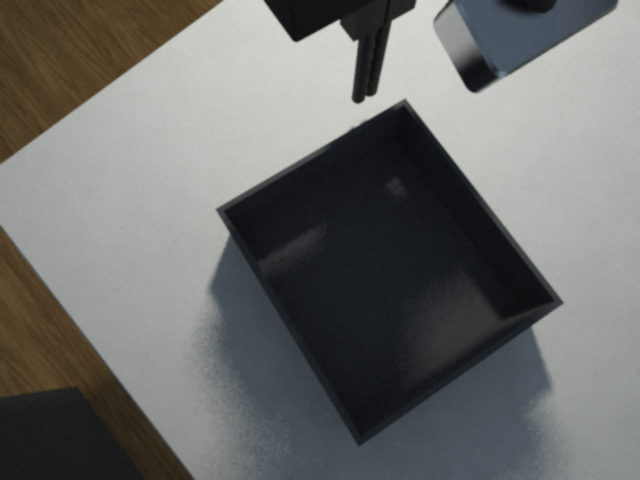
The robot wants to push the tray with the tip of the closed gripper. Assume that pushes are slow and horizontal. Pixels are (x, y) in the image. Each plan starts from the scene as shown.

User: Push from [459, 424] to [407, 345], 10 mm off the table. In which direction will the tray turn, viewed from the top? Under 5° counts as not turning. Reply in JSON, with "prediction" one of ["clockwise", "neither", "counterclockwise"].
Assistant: {"prediction": "neither"}

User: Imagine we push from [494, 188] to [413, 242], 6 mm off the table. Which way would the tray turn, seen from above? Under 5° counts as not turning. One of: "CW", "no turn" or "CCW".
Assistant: no turn

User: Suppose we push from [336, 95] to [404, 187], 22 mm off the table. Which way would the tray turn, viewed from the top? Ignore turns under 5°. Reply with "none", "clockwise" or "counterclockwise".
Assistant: clockwise
